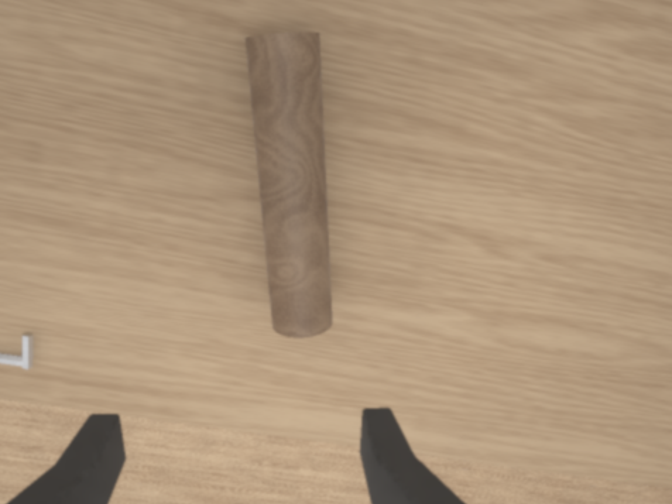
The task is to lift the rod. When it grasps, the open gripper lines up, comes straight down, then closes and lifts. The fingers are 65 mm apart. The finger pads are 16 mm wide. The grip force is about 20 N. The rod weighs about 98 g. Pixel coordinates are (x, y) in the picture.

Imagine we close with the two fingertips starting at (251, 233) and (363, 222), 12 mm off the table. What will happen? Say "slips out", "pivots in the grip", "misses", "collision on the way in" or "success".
success
